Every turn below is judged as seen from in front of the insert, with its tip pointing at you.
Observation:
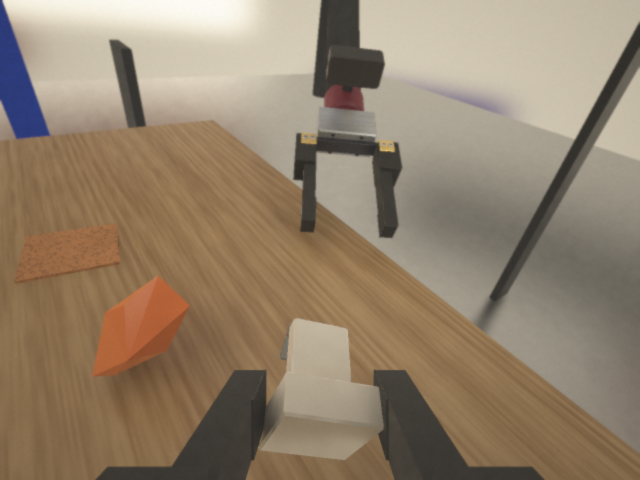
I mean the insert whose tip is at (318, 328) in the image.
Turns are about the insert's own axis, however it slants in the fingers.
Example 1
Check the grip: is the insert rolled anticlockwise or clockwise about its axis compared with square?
anticlockwise
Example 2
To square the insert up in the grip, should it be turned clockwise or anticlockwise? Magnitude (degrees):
clockwise, 20°
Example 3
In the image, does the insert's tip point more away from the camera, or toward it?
away
